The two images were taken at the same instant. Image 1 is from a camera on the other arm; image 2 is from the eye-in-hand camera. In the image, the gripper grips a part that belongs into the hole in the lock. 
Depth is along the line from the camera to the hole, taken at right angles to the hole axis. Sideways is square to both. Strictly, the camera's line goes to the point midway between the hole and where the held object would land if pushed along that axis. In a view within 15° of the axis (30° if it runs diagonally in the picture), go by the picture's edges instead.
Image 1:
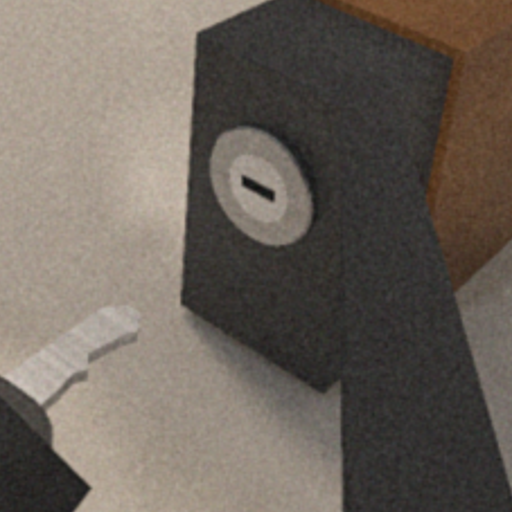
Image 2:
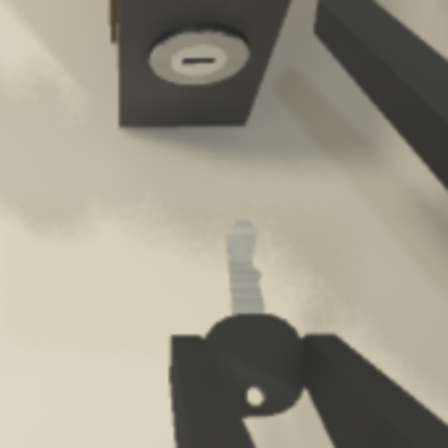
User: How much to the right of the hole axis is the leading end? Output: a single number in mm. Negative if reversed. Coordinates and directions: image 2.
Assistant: 8.7
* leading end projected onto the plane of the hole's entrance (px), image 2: (235, 57)
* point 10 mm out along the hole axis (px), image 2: (199, 100)
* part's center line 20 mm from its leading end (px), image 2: (248, 305)
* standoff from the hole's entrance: 39.7 mm
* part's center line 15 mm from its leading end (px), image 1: (59, 368)
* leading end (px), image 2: (241, 220)
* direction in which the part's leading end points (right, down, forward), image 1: [0.57, -0.38, 0.73]

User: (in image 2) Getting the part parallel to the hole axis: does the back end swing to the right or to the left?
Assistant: left
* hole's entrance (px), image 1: (258, 188)
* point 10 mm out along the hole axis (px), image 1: (221, 212)
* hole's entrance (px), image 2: (198, 60)
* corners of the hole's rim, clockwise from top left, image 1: (242, 173), (275, 191), (274, 203), (241, 185)
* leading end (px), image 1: (134, 314)
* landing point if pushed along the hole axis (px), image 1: (296, 203)

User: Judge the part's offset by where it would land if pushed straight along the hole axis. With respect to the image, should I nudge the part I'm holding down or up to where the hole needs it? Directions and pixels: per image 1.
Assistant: up

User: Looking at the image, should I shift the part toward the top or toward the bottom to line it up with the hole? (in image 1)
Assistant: Shift it toward the top of the image.
